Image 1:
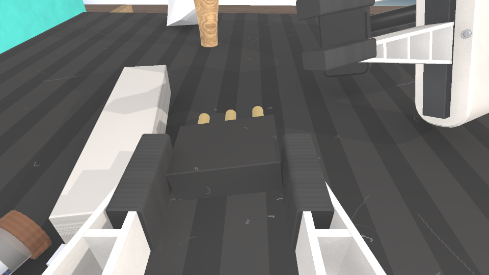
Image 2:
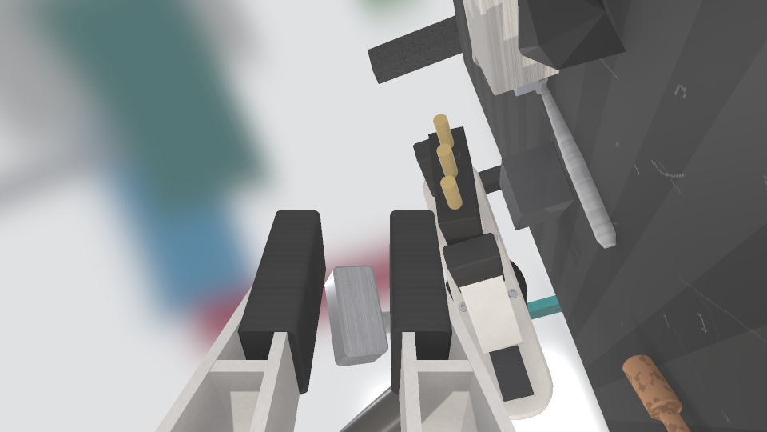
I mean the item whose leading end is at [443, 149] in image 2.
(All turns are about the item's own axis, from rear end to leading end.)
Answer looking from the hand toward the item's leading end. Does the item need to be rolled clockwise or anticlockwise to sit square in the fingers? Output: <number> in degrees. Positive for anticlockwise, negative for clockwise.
-9
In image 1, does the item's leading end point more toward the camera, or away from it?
Away
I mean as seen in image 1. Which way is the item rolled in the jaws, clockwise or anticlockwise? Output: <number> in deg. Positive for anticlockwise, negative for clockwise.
9
